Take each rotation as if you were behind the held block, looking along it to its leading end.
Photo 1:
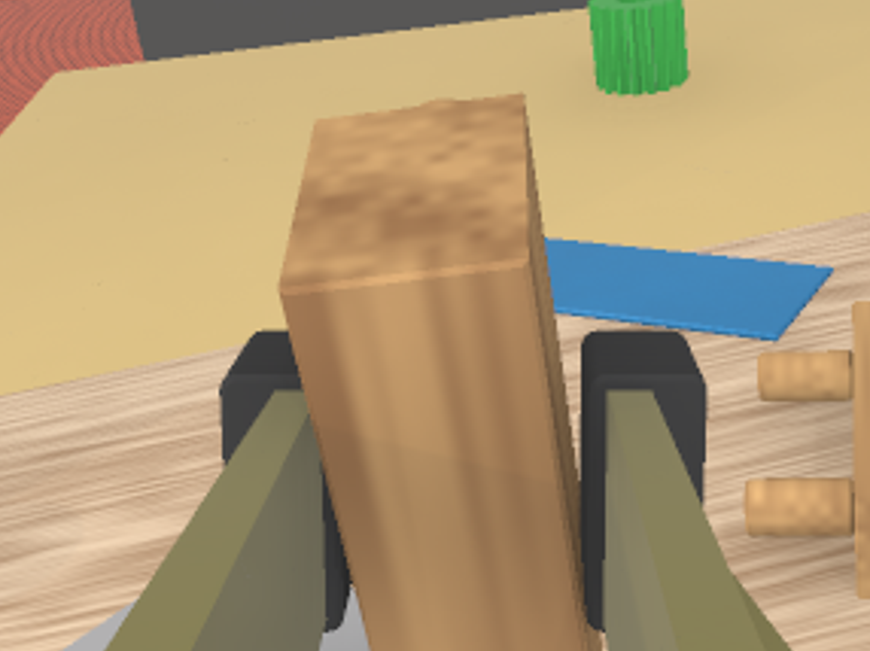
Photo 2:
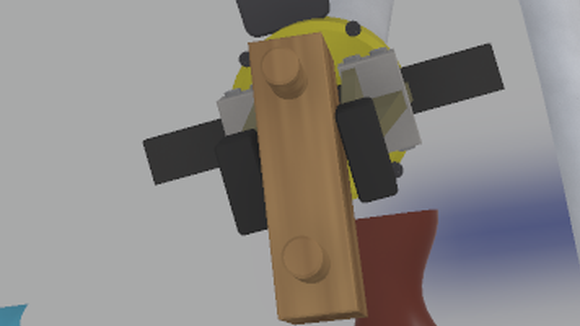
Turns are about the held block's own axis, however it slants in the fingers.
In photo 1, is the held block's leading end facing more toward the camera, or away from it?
Away
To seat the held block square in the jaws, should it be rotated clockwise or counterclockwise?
Clockwise
